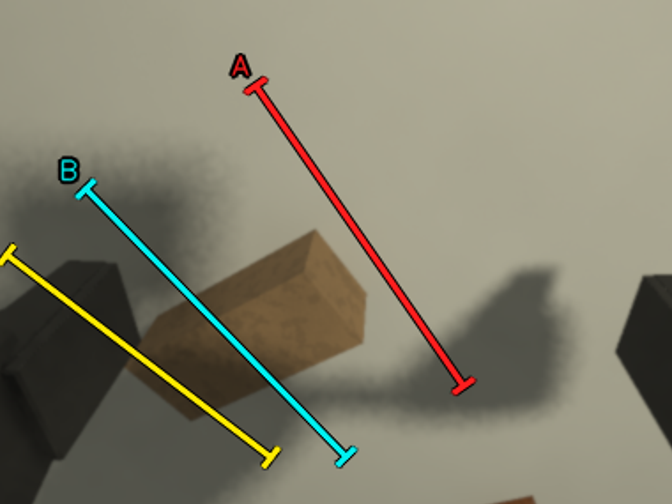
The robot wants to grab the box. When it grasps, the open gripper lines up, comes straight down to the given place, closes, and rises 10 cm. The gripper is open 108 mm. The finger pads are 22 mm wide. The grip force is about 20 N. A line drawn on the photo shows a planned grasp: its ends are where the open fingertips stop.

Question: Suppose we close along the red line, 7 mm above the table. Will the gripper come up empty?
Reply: Yes
